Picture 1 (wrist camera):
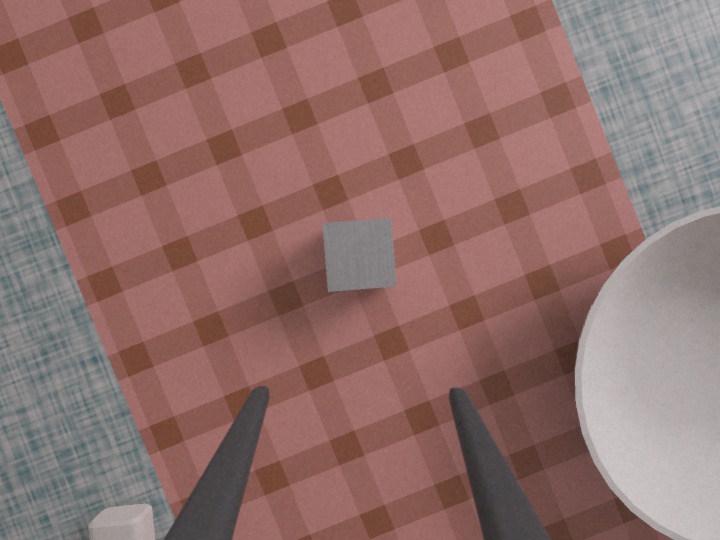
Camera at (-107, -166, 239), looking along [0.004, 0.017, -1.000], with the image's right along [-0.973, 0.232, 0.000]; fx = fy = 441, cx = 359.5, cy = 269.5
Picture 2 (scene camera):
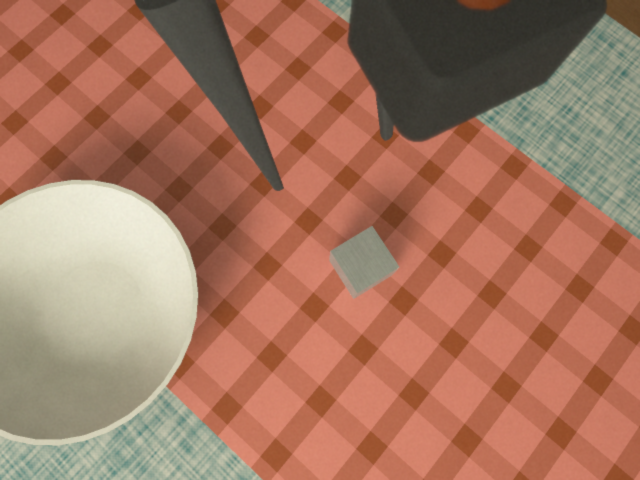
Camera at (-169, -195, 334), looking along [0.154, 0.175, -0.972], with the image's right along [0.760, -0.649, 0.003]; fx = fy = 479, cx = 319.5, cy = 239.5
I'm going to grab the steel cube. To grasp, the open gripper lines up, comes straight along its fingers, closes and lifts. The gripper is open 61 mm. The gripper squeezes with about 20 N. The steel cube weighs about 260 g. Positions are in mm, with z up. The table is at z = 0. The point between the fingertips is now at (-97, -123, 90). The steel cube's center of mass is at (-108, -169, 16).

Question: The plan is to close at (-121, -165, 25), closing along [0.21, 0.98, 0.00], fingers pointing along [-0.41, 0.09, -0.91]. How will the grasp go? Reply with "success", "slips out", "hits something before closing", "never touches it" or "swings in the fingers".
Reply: success
